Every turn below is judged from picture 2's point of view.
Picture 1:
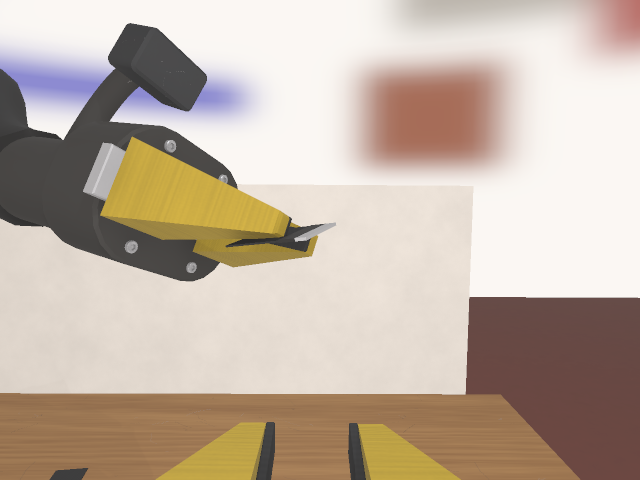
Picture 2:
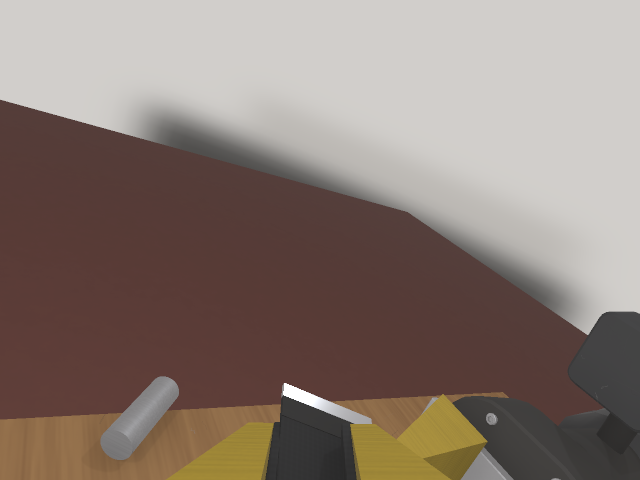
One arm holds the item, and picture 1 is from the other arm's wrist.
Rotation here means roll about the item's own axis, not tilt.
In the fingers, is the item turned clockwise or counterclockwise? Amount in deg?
Clockwise, 29 deg
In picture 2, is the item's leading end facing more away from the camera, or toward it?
Away
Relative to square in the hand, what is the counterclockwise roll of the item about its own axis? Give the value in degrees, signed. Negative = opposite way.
-29
